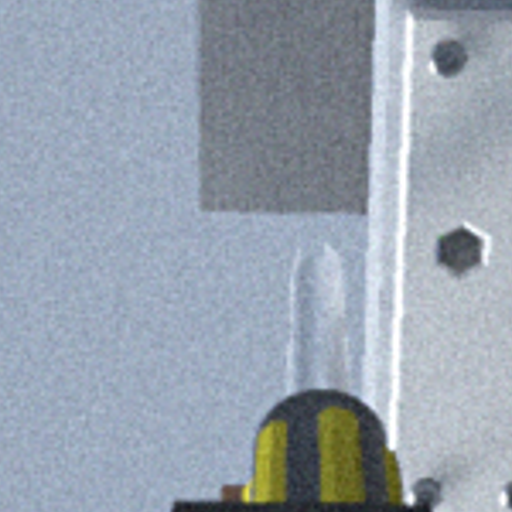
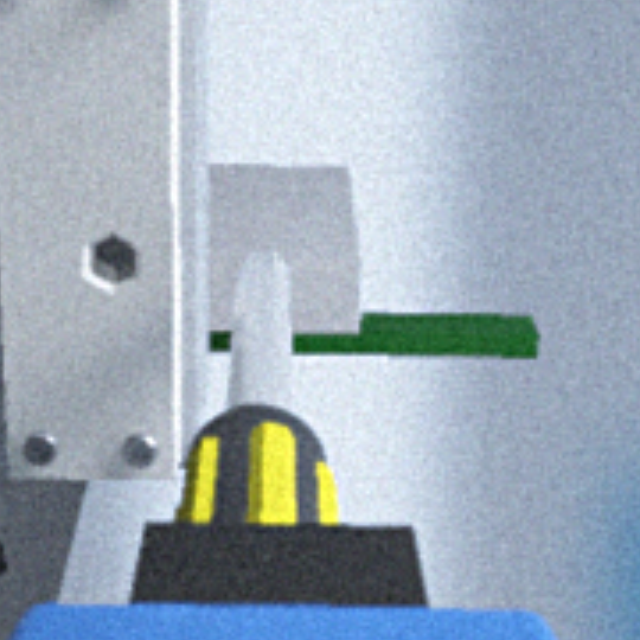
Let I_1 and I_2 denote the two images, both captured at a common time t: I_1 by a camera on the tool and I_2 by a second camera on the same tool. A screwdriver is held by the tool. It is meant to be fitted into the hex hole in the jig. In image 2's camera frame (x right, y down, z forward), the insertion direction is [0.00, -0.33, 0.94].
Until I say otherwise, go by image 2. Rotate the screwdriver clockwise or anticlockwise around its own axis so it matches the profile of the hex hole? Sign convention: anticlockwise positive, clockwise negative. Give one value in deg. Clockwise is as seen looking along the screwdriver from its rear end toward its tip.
21
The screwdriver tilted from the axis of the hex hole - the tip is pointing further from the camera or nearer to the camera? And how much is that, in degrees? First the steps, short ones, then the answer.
If it were straight, the screwdriver would be seen about 16° from end-on
It's seen about 17° from end-on
Its rear end leans 17 - 16 = 1° further from the camera, so its tip points nearer to the camera
Final answer: nearer, 1°
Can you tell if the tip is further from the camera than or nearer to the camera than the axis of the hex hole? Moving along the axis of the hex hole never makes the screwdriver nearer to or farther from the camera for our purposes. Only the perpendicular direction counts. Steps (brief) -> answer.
Image 2: tip at (263, 272), hex hole at (111, 262)
Image 1: tip at (316, 262), hex hole at (462, 251)
Let g be the gap along the axis, d the offset away from image 2's camera, and s the offset to the right in image 2
s ≈ 22.7 mm
In image 2 it looks -6.9 mm out along the axis: 0.29 g + 0.94 d - 0.16 s = -6.9
In image 1 it looks -5.5 mm out along the axis: 0.33 g - 0.8 d - 0.51 s = -5.5
Solving: g = 5.7 mm, d = -5.2 mm
Final answer: nearer
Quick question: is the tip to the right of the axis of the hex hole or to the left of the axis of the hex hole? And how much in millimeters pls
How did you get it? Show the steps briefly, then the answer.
Tip at (263, 272), hex hole at (111, 262)
Gap along the axis ≈ 5.6 mm
Pushed straight in, it lands at (264, 262)
Its miss has a component of 148.8 px to the right
Scale that way ≈ 6.55 px/mm
Offset = 148.8 / 6.55 = 22.7 mm
Final answer: right, 22.7 mm
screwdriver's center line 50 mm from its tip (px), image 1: (319, 382)
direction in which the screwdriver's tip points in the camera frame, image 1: [0.00, -0.35, 0.94]
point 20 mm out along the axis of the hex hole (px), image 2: (96, 301)
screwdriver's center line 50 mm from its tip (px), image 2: (259, 397)
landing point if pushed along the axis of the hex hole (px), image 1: (316, 251)
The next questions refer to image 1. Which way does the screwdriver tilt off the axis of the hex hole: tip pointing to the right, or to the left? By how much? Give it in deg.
0°
